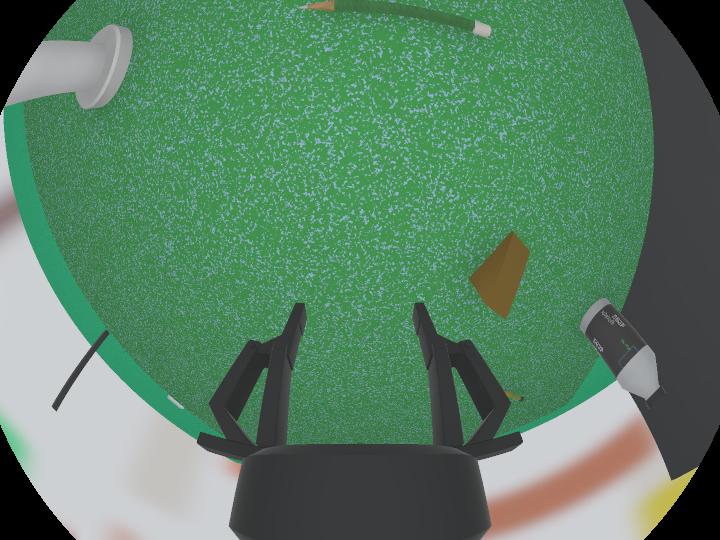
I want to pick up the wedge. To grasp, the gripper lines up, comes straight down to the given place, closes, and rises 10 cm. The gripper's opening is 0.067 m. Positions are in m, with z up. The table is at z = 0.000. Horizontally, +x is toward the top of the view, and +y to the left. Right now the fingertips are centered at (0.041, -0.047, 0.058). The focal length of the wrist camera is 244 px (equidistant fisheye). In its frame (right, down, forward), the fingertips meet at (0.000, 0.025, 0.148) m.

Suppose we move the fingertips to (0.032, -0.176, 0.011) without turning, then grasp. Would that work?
Yes.

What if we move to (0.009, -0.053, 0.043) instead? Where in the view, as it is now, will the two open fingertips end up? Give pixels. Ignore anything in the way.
(323, 331) and (412, 330)

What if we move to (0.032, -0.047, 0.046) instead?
(311, 309) and (408, 309)

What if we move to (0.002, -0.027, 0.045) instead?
(290, 338) and (377, 339)

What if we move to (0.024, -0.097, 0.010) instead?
(379, 289) and (456, 288)

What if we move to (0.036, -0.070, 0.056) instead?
(343, 315) and (444, 313)

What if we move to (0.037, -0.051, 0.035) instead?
(318, 294) and (412, 294)

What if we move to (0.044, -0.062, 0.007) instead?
(336, 266) and (420, 266)
